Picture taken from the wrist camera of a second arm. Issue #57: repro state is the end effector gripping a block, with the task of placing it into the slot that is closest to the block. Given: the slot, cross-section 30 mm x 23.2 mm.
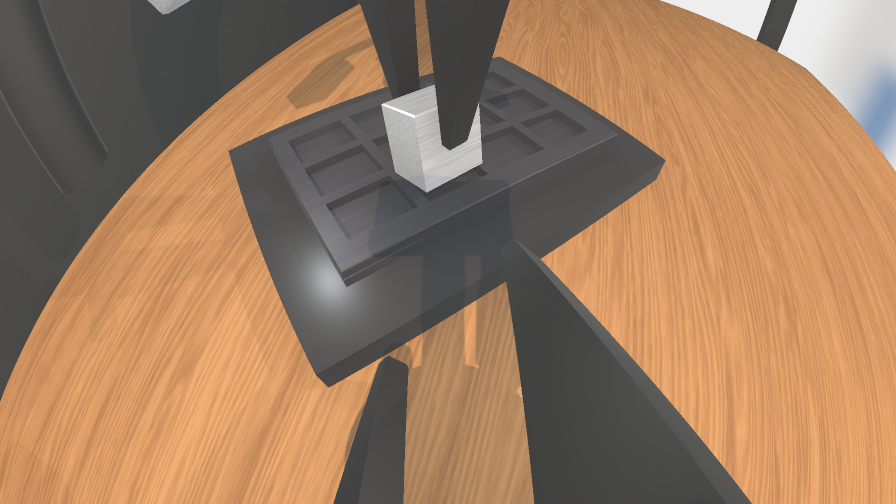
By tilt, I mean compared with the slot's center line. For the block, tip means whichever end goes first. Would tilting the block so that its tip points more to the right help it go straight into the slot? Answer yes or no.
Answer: no

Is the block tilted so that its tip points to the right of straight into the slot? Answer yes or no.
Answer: yes

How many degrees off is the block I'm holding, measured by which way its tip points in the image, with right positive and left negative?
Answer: 6°

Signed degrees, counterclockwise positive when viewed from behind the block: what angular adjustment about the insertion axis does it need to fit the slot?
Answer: -5

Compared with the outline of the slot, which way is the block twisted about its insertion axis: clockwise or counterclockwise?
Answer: It's twisted counterclockwise.

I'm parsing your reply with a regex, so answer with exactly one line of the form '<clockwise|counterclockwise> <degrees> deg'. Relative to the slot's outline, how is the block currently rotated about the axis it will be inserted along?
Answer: counterclockwise 5 deg

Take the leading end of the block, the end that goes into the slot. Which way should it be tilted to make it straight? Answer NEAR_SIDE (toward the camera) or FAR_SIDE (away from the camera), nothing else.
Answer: FAR_SIDE

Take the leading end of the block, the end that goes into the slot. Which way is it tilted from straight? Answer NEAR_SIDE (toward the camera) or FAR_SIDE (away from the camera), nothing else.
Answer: NEAR_SIDE

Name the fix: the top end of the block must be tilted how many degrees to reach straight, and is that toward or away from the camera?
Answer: 9 degrees toward the camera

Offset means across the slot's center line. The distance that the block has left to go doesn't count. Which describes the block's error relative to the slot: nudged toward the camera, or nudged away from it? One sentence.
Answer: It's nudged toward the camera.

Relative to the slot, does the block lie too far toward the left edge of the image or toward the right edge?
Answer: It lies too far toward the left edge.
